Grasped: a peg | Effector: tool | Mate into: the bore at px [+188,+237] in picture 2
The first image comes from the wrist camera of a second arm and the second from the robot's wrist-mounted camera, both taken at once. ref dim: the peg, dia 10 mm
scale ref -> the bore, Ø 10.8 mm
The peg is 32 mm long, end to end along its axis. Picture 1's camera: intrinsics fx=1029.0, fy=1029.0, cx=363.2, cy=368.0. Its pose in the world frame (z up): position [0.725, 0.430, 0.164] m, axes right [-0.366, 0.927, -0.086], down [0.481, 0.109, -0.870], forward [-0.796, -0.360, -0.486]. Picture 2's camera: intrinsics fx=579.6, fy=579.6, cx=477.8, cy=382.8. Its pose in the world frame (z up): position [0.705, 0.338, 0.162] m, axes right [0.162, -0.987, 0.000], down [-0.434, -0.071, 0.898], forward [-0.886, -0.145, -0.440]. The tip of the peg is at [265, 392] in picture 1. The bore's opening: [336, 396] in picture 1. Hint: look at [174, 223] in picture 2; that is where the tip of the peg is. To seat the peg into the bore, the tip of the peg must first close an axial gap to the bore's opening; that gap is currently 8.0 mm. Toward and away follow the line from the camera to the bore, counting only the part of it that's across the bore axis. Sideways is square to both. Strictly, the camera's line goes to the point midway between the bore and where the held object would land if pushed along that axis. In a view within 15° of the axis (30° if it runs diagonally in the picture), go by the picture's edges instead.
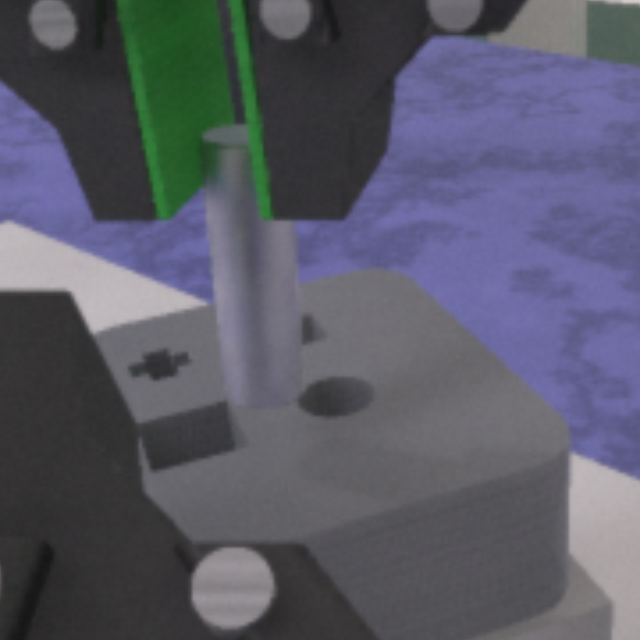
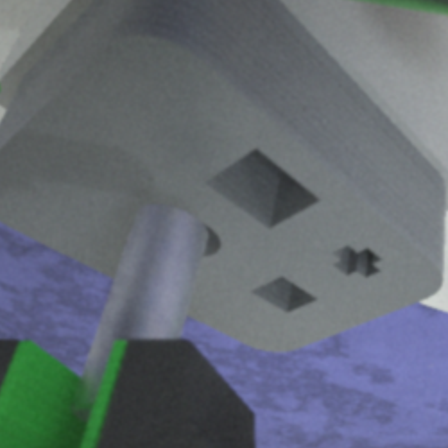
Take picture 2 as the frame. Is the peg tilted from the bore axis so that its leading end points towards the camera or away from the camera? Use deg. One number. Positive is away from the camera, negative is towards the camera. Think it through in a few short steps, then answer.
Leading end at [174, 223]
10 mm back along its center line: [157, 278]
If it were straight, that would be at [158, 276]
The difference has a component of 2.4 px away from the camera
At about 3.55 px/mm, that's 2.4 / 3.55 = 0.7 mm
Its back end leans asin(0.7 / 10) = 4° that way, so its leading end points towards the camera
=> -4
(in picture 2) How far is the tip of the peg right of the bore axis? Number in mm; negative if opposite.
-2.6
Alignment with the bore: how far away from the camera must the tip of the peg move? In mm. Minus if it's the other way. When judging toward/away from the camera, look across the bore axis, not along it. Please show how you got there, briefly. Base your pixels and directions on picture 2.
Picture 2: leading end at [174, 223], bore at [188, 237]
Picture 1: leading end at [265, 392], bore at [336, 396]
Let g be the gap along the axis, d the offset away from picture 2's camera, and s the offset to the right in picture 2
s ≈ -2.6 mm
In picture 2 it looks -1.3 mm out along the axis: 0.81 g + 0.58 d + 0.01 s = -1.3
In picture 1 it looks -8.6 mm across the axis (right is positive): 0.77 d - 0.64 s = -8.6
Solving: g = 8.0 mm, d = -13.3 mm
=> +13.3
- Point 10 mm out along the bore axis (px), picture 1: [329, 331]
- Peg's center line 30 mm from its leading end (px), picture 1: [245, 153]
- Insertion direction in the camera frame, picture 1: [0.09, 0.87, 0.49]
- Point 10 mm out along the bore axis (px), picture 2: [176, 282]
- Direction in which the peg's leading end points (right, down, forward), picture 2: [0.04, -0.92, 0.39]
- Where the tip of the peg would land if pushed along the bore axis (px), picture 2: [185, 184]
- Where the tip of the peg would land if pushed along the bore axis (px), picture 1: [274, 445]
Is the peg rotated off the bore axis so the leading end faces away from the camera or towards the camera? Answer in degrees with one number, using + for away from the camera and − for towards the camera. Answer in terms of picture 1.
-2
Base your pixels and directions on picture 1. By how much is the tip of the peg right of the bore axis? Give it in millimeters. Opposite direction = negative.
-9.0
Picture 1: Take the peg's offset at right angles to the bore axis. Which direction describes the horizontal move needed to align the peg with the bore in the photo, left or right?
Right
